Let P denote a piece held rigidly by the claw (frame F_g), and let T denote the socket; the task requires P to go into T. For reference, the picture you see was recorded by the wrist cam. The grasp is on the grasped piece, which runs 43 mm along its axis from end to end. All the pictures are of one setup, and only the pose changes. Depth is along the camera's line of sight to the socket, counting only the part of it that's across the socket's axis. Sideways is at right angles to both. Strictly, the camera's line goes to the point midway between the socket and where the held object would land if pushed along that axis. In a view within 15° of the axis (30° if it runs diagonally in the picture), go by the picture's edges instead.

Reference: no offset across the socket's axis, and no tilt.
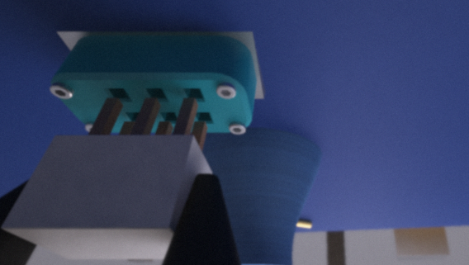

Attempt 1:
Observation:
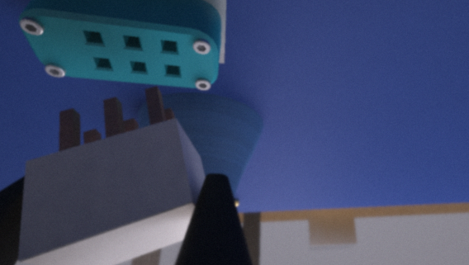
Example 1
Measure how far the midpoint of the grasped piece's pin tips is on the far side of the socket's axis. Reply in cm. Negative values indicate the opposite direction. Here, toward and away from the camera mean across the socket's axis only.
0.11

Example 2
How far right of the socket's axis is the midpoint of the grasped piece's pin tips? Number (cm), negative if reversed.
0.17

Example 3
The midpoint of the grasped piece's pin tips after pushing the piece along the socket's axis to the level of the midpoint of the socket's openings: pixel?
[139, 59]

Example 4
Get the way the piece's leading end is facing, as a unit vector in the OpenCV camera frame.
[-0.36, -0.80, 0.48]

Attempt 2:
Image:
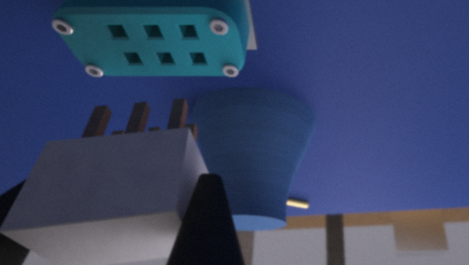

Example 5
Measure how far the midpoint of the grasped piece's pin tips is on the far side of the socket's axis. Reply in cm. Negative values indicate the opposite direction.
0.94

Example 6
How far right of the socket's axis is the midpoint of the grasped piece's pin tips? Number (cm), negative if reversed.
0.59

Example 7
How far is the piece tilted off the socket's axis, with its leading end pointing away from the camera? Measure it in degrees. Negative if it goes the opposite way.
8.1

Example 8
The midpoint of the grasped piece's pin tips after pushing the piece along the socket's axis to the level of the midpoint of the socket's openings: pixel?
[168, 69]

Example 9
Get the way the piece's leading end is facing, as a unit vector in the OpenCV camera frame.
[-0.13, -0.73, 0.67]
